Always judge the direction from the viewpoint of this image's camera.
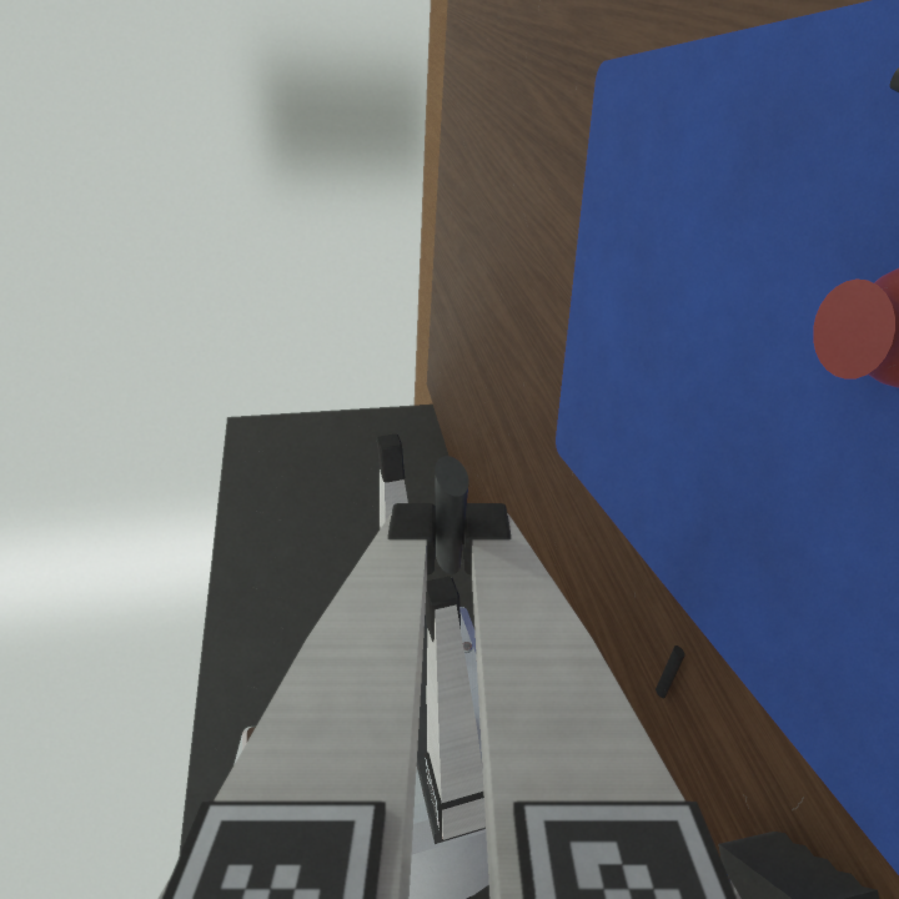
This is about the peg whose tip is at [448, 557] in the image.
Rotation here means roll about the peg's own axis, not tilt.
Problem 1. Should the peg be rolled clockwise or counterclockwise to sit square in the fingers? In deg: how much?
Clockwise, 22°
